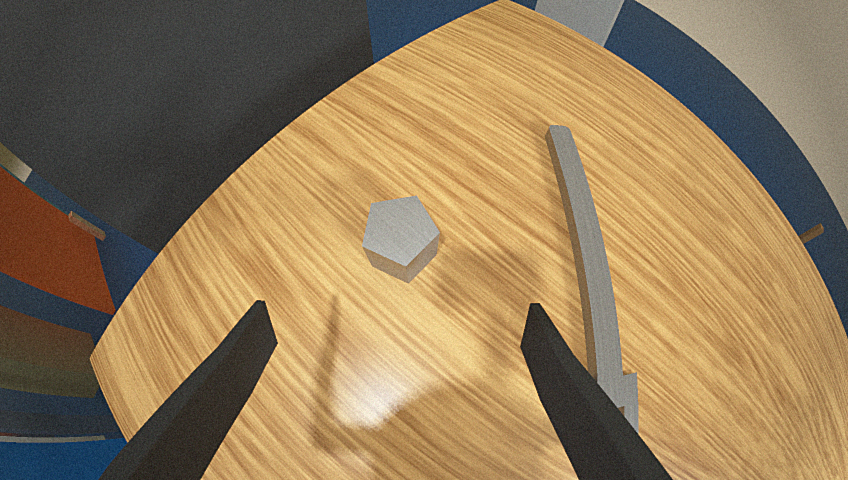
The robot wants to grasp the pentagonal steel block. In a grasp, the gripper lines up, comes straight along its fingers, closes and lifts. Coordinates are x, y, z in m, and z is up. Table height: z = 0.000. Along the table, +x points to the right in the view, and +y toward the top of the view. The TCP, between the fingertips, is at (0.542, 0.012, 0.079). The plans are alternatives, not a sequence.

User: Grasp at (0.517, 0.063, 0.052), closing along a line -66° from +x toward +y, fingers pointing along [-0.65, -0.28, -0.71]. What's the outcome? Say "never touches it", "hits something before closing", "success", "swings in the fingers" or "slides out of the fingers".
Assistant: never touches it

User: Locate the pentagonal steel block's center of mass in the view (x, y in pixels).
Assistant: (400, 240)

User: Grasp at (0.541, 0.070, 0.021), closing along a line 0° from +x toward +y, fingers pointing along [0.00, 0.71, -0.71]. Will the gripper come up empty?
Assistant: No

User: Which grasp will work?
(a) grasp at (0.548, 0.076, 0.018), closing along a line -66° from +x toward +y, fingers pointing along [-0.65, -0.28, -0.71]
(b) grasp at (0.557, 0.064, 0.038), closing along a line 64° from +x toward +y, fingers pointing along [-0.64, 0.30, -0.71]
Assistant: (a)

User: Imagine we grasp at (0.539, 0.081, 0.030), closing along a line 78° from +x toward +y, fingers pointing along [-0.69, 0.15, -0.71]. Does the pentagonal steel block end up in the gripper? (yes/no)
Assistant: yes

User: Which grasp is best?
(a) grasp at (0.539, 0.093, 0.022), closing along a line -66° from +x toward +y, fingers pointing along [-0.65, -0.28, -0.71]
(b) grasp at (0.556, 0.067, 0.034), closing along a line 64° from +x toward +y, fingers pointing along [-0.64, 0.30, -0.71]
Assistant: (a)

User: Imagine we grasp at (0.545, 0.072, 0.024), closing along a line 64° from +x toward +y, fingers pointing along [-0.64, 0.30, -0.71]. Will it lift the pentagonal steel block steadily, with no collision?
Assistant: Yes

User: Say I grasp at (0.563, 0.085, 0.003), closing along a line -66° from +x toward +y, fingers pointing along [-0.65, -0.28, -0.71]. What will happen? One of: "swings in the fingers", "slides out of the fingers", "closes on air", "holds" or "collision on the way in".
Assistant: collision on the way in
